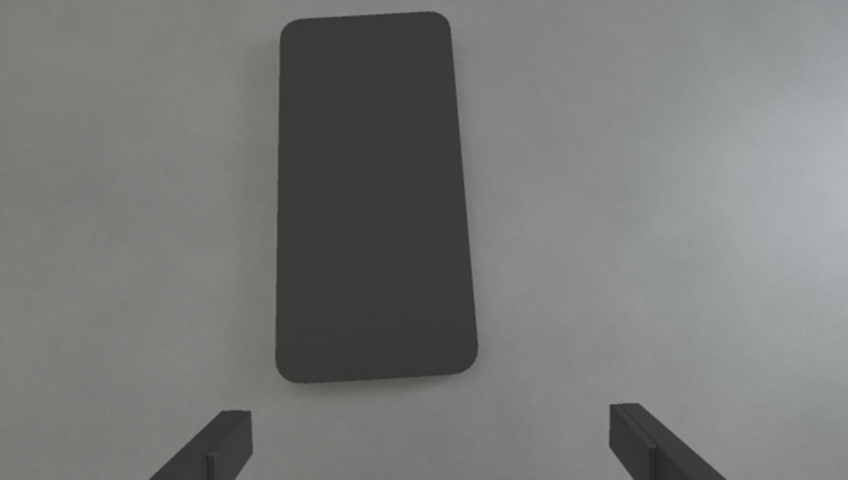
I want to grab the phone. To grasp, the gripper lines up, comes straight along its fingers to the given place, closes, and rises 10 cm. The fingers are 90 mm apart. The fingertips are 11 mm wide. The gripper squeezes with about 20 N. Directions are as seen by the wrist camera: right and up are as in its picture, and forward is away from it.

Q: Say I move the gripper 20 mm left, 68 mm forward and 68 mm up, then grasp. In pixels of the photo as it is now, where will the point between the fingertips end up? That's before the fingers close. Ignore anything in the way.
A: (374, 185)

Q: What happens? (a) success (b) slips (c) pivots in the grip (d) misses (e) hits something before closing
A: a

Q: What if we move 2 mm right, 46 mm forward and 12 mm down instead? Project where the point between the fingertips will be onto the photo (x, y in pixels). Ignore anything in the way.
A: (434, 415)
